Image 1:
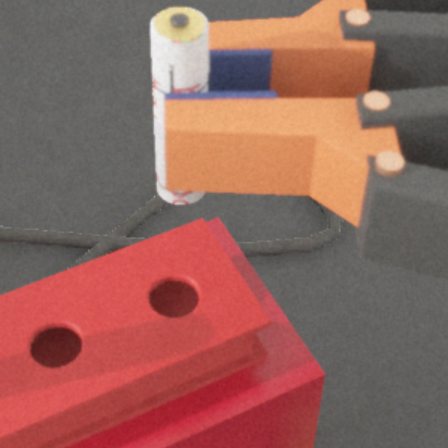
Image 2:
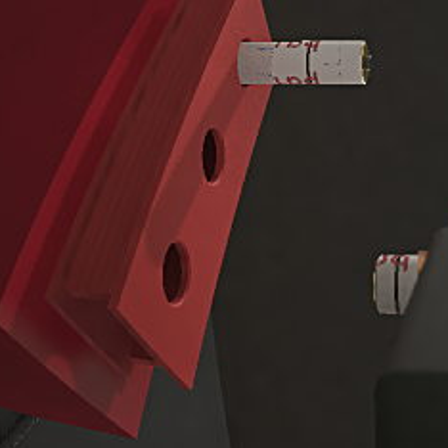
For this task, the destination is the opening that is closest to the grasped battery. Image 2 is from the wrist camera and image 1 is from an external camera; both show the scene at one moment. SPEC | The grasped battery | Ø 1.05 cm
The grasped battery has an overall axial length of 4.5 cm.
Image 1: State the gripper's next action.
Shift the grasped battery 2.2 mm to the left and 2.0 mm away from the viewer. Then push it straight in.
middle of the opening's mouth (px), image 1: (174, 295)
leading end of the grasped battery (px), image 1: (181, 187)
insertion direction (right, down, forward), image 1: [0.00, 0.72, 0.69]
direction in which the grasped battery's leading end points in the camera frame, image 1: [0.00, 0.72, 0.69]
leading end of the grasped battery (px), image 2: (378, 284)
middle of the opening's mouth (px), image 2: (177, 273)
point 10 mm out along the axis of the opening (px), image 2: (223, 277)
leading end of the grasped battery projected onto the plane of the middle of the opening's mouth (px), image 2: (170, 271)
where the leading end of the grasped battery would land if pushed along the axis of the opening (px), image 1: (183, 302)

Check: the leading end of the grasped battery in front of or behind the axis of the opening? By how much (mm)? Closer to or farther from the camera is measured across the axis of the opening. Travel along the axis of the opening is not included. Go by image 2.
in front, 3.0 mm
